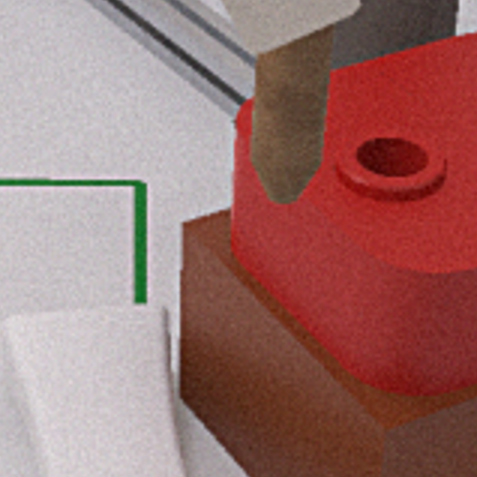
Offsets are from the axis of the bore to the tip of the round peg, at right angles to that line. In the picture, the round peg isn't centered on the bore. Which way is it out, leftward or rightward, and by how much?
Leftward, 13.0 mm
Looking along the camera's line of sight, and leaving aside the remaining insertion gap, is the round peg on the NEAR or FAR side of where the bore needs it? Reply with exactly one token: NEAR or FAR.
NEAR
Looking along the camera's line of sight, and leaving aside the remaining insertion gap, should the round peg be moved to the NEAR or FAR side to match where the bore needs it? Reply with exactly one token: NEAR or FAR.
FAR
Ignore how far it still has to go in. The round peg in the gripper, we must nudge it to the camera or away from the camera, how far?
Away from the camera, 25.5 mm.
